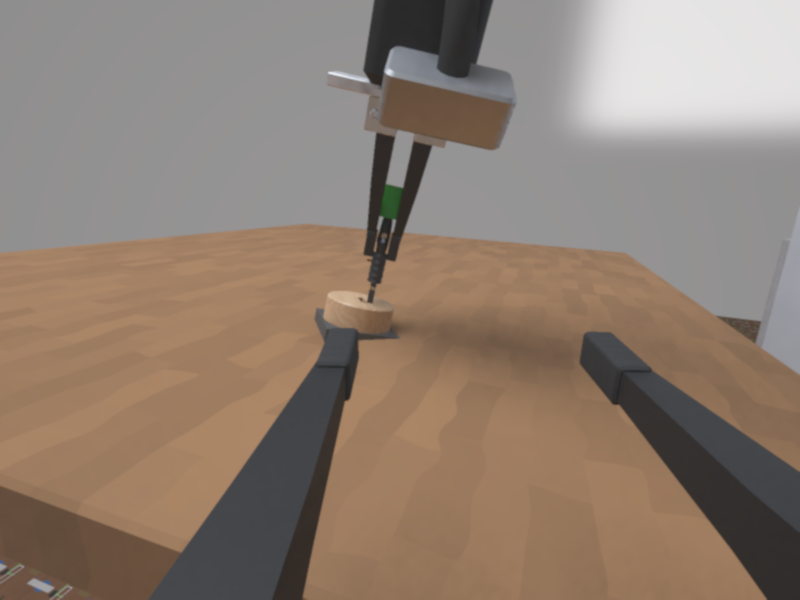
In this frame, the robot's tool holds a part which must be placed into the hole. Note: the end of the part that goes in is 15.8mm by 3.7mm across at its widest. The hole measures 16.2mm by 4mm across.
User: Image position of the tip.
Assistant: (369, 301)
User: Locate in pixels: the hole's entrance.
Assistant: (362, 300)
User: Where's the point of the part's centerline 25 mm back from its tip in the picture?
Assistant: (378, 262)
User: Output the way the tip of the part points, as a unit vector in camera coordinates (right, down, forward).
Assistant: [-0.22, 0.96, 0.17]
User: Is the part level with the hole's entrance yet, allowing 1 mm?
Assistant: Yes
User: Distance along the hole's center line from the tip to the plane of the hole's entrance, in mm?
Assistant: 0.5 mm
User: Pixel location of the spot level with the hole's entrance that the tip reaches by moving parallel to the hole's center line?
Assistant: (369, 301)
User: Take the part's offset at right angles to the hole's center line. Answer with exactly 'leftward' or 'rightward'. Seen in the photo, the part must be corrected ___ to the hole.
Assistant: leftward
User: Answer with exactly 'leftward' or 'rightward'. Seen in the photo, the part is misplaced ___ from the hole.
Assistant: rightward
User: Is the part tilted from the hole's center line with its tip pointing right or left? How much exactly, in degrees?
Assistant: 0°
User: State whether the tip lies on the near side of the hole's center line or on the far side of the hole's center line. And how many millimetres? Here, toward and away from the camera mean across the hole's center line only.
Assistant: Unclear from this view: somewhere between 7.0 mm to the near side and 7.0 mm to the far side. A closer look or another angle would help.
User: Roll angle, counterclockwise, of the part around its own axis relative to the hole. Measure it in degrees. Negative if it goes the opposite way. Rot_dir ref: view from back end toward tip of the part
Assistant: -16
